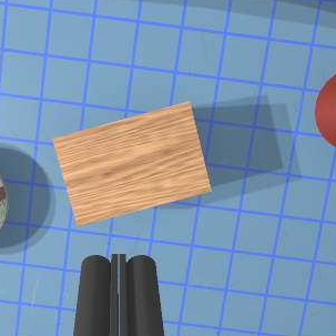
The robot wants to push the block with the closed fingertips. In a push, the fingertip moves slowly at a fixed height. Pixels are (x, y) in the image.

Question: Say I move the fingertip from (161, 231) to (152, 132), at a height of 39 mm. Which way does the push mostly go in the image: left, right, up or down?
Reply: up

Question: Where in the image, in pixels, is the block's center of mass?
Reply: (130, 161)

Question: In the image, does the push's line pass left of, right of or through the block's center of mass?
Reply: Right of it

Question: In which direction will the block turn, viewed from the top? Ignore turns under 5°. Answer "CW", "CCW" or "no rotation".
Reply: CCW
